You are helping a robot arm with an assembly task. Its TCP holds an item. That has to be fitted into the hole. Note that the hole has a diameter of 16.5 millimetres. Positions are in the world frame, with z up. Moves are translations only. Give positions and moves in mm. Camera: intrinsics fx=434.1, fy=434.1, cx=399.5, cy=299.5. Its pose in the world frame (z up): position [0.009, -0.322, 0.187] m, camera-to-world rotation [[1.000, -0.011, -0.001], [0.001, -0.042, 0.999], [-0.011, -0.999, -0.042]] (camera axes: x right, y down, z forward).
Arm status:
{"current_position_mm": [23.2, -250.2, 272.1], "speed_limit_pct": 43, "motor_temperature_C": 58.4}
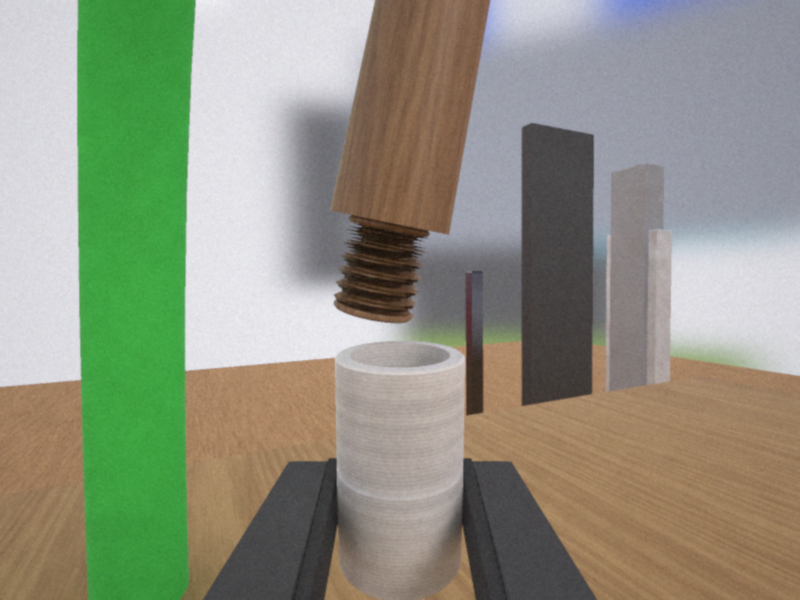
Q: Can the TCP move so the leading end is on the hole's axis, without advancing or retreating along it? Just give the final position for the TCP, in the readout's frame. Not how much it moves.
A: [28.5, -263.2, 271.0]
